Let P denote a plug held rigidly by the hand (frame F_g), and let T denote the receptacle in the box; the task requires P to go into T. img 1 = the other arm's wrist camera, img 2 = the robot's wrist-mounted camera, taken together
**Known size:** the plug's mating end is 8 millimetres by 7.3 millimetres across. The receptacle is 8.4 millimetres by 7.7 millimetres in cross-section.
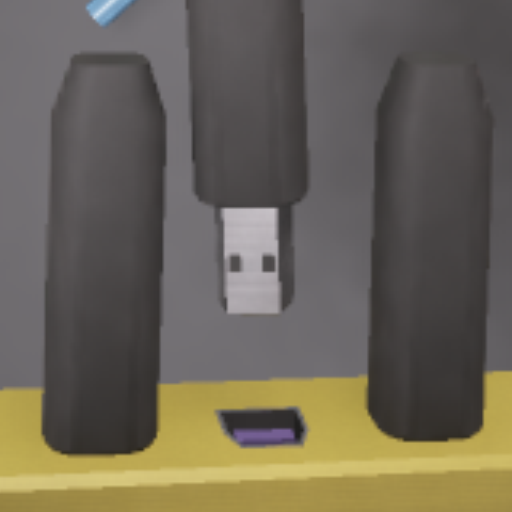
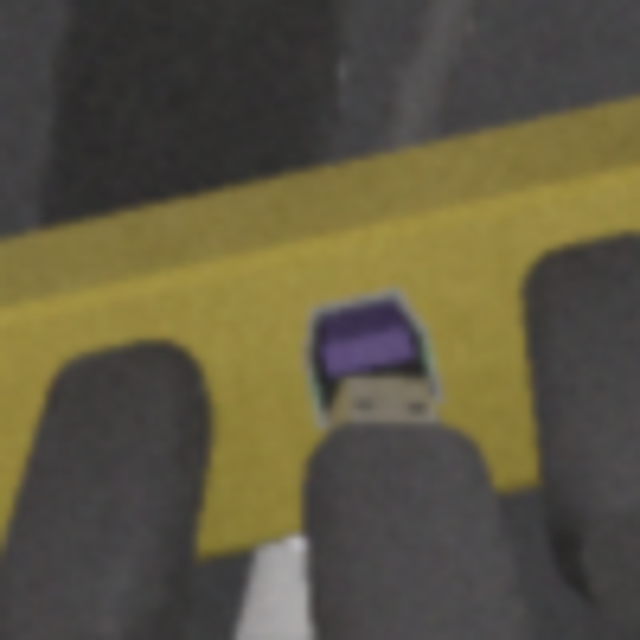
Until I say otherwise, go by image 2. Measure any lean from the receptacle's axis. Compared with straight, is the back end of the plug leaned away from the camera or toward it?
Toward the camera

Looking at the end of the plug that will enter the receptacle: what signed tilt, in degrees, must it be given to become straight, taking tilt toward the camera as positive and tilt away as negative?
4°

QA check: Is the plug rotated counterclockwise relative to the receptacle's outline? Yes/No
No

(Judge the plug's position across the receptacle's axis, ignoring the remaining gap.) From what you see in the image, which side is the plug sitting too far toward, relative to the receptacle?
The right

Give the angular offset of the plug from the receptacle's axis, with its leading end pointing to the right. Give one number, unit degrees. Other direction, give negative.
-4
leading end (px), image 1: (256, 299)
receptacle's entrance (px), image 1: (264, 427)
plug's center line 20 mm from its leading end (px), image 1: (249, 118)
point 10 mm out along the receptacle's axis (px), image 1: (267, 335)
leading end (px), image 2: (384, 432)
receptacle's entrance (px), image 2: (367, 356)
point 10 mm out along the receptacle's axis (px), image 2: (365, 413)
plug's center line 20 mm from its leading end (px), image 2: (403, 548)
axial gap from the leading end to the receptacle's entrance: 14 mm
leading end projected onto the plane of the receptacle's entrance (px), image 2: (385, 351)
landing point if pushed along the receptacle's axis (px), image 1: (252, 428)
